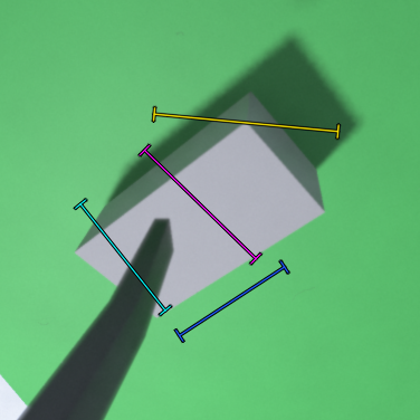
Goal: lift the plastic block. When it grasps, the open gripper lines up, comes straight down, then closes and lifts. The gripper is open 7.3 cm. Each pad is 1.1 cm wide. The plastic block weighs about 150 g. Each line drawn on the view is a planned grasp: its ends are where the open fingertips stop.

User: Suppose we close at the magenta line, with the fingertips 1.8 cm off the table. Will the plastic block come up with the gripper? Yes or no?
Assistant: Yes
